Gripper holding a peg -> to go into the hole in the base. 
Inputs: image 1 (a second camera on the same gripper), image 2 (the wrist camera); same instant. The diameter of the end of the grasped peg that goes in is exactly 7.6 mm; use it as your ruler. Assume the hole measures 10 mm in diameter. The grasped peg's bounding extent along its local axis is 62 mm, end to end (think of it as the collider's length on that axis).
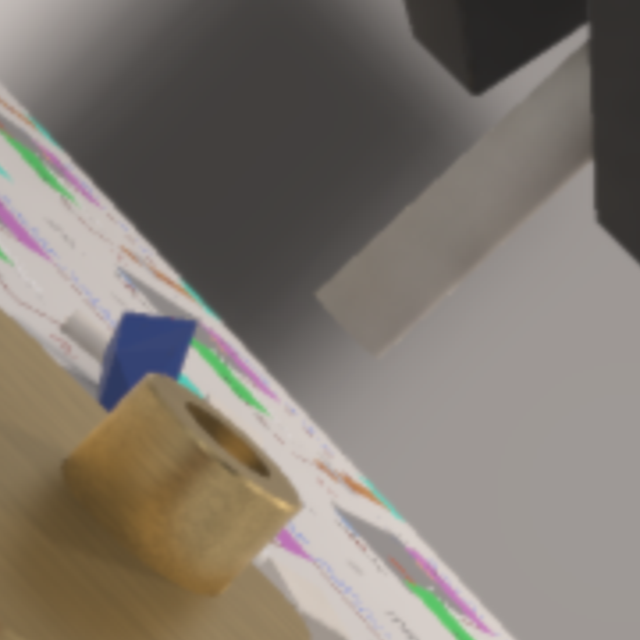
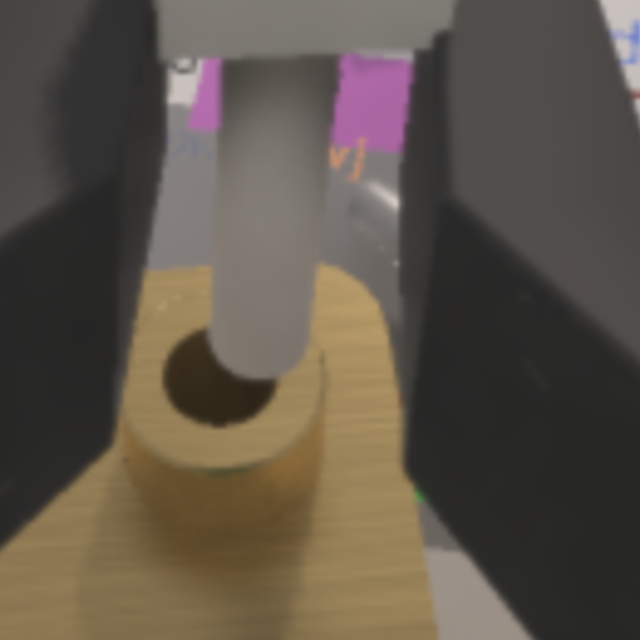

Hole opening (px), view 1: [228, 440]
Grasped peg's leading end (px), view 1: [347, 326]
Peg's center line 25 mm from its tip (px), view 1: [561, 127]
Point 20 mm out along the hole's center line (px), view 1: [381, 282]
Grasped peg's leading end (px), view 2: [259, 335]
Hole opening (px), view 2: [220, 375]
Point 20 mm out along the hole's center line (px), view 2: [212, 236]
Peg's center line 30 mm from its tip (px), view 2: [278, 79]
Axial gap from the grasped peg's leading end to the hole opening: 15 mm
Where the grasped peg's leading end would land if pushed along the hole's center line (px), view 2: [262, 438]
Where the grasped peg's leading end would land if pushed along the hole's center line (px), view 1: [223, 455]
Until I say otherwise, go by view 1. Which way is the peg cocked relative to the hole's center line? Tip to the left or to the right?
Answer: Left
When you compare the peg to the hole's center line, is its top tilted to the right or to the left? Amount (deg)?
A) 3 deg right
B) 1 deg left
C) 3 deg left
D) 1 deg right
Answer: A
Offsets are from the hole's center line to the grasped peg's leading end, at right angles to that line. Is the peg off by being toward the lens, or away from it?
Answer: Toward the lens, 7 mm.
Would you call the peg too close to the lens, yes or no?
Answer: Yes
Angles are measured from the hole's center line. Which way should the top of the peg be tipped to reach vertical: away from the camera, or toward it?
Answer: away
